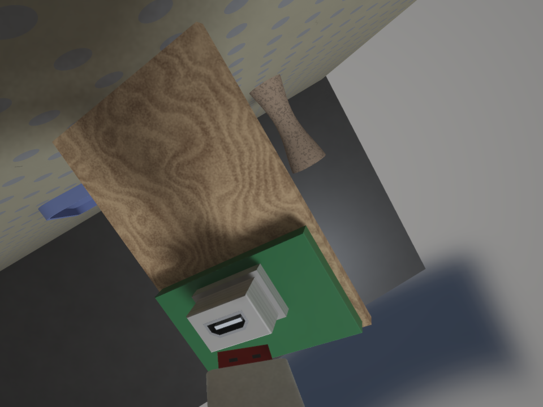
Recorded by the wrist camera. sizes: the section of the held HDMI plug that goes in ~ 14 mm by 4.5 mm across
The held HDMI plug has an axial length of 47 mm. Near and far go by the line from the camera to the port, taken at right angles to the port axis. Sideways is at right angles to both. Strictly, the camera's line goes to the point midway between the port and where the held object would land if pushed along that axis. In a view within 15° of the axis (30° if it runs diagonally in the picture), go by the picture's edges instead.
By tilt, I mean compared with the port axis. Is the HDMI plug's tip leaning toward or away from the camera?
It's leaning away from the camera.

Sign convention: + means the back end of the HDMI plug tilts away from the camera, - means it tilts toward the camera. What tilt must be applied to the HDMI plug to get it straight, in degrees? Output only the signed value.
+17

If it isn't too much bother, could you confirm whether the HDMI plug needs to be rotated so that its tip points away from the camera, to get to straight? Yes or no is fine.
No

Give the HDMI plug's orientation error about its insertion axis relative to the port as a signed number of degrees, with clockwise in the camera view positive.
31°

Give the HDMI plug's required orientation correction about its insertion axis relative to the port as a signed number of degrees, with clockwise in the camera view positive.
-31°

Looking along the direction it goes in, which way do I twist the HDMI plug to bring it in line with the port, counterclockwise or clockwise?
Twist it 31° counterclockwise.

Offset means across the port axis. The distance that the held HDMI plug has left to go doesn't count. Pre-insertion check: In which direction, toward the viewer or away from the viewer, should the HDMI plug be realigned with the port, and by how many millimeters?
Away from the viewer, 8.7 mm

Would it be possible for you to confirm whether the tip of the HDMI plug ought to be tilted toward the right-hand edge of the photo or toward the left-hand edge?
It ought to be tilted toward the right-hand edge.

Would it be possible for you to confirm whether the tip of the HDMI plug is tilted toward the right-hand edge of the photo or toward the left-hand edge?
It is tilted toward the left-hand edge.

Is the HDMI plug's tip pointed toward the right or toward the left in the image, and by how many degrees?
Toward the left, 22°

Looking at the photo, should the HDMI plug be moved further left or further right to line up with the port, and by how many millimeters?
Further left, 8.1 mm

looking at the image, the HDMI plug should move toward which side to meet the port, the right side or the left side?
the left side
